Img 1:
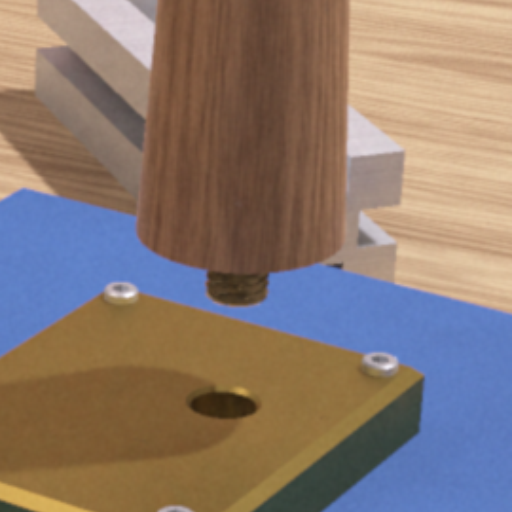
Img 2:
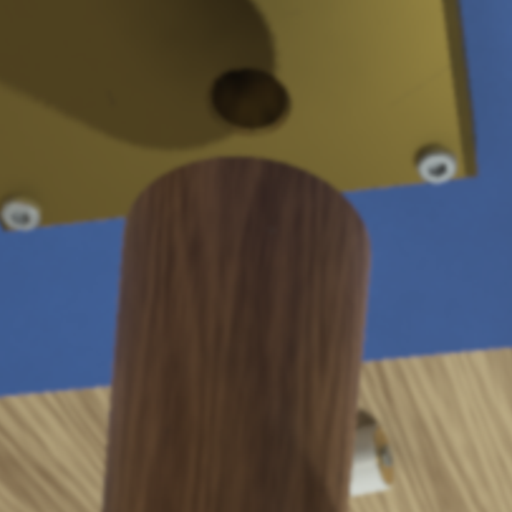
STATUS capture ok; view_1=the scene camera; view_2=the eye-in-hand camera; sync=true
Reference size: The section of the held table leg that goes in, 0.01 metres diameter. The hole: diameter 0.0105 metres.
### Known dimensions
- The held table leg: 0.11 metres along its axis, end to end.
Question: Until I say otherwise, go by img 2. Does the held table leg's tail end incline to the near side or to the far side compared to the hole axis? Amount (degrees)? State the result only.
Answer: 0 degrees
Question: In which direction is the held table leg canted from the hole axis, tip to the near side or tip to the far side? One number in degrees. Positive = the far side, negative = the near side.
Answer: 0
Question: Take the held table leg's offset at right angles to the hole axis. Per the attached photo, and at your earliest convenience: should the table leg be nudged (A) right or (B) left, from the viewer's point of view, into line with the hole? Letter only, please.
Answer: B
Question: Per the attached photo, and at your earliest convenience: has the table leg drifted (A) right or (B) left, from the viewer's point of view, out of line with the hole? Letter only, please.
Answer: A
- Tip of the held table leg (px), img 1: [236, 295]
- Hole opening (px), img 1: [223, 402]
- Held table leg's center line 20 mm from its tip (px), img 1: [243, 175]
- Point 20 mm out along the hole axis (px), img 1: [230, 286]
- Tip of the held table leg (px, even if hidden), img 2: [252, 194]
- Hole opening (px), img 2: [248, 103]
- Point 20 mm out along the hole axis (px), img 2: [239, 204]
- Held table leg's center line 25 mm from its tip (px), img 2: [240, 336]
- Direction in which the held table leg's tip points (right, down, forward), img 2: [0.02, -0.85, 0.53]
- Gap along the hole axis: 1.80 cm
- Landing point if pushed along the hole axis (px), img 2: [259, 103]
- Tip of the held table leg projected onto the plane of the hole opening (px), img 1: [230, 399]
